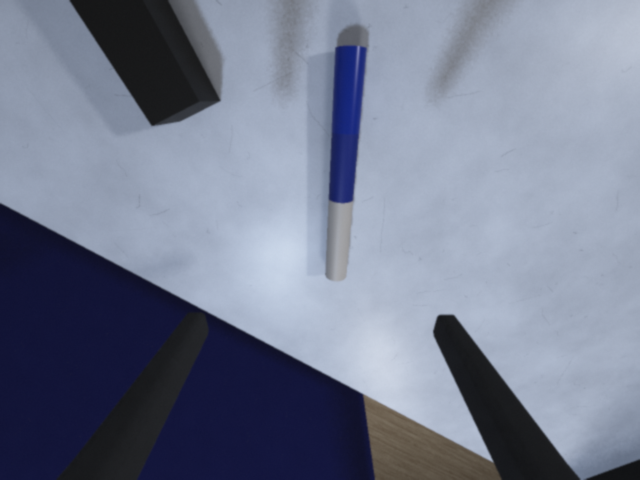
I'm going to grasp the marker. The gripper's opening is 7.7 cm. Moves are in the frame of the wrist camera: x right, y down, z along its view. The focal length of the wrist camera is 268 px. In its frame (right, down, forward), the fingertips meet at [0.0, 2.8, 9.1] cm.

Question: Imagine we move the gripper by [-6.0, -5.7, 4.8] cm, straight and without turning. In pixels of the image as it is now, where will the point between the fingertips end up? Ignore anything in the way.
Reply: [205, 184]

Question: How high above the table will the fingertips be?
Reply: 3.9 cm

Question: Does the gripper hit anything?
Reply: No.
